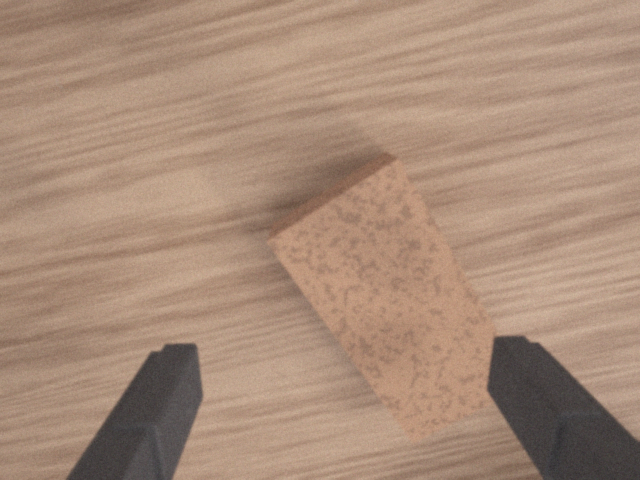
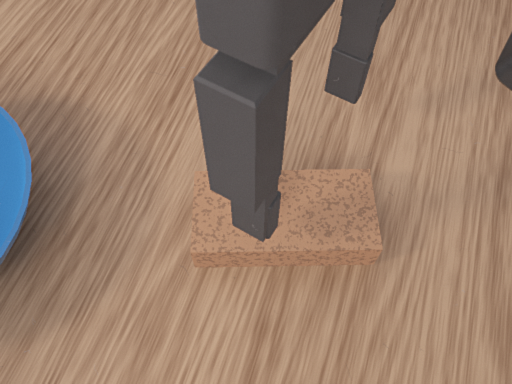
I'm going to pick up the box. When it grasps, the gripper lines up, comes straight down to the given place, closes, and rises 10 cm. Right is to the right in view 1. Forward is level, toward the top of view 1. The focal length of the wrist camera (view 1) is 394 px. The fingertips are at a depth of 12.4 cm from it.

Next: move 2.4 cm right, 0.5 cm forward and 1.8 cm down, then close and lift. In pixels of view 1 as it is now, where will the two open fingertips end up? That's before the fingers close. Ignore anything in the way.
(280, 326) and (534, 321)

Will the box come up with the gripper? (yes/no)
no

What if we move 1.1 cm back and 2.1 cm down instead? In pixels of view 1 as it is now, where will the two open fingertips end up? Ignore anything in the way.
(218, 361) and (461, 356)

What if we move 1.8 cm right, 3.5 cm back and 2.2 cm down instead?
(269, 410) and (498, 404)

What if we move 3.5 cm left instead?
(86, 373) and (377, 365)

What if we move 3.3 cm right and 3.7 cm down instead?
(307, 313) and (530, 308)

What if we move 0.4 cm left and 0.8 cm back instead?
(189, 393) and (472, 386)

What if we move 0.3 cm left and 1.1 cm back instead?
(196, 400) and (476, 393)
